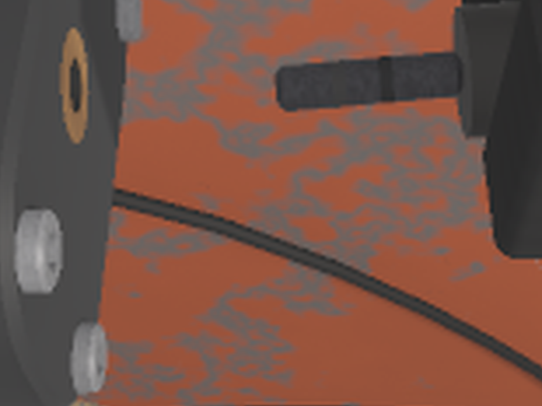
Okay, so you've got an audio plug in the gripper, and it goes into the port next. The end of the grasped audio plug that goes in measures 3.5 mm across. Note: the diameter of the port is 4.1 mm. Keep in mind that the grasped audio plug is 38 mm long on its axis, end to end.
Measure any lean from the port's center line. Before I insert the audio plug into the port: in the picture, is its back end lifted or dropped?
Lifted
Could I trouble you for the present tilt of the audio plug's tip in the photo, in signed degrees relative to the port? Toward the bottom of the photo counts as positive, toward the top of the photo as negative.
+5°
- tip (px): [276, 89]
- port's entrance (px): [75, 85]
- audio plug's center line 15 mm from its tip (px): [474, 72]
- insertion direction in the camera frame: [-1.00, 0.01, -0.08]
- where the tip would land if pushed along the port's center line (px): [76, 90]
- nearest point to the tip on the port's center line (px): [276, 85]
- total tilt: 5 deg
